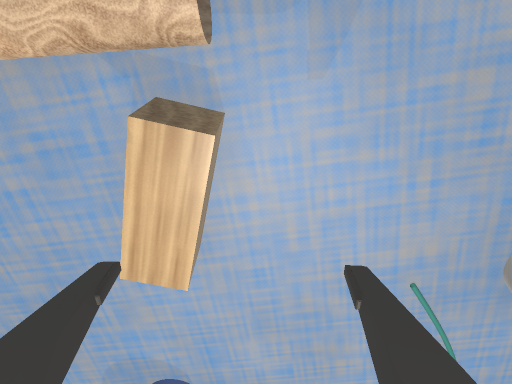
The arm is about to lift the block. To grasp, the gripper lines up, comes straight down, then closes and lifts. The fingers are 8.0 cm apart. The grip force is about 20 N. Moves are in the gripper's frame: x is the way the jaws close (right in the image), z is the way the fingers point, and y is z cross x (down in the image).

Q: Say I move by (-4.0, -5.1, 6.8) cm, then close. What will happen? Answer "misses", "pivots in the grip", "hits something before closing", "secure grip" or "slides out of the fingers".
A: misses
